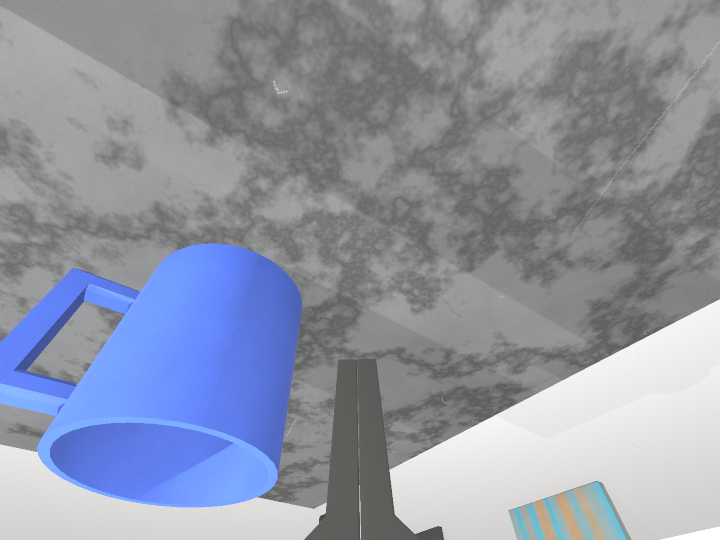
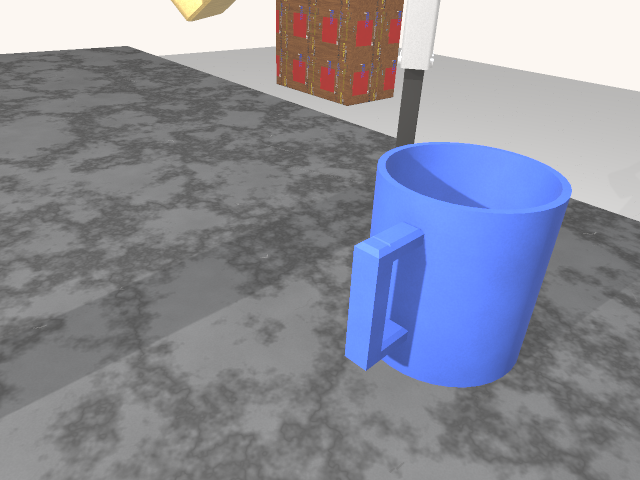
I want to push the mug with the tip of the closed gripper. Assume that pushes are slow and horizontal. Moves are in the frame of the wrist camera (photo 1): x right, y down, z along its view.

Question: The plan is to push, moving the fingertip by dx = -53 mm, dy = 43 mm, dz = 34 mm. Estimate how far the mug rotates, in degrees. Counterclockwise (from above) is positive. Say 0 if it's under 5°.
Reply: -36

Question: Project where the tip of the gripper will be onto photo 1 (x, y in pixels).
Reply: [243, 438]

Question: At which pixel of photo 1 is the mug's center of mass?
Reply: [197, 352]

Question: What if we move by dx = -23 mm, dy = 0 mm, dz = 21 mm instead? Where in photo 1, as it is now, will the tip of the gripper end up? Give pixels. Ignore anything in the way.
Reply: [303, 353]

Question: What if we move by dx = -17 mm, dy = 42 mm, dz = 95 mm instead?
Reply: [331, 391]

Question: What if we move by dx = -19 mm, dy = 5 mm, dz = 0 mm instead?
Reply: [305, 380]

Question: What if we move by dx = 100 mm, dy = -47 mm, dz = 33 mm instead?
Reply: [573, 245]
